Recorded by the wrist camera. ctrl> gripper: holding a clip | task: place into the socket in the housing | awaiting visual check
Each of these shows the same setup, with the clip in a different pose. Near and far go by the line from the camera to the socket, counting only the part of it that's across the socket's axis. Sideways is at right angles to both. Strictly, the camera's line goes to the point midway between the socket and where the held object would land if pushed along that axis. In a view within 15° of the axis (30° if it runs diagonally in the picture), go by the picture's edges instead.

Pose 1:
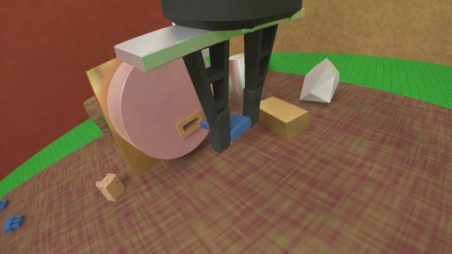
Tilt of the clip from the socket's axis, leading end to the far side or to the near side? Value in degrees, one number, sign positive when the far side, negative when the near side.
0
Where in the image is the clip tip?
(207,119)

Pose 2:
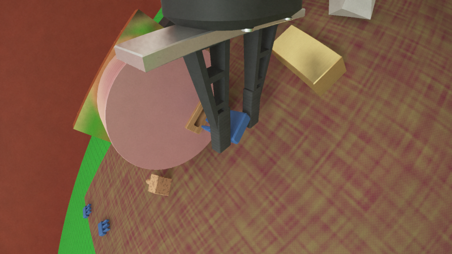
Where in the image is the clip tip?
(207,119)

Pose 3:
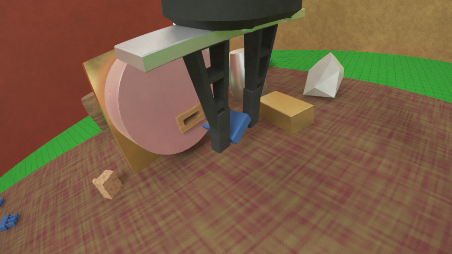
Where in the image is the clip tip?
(208,118)
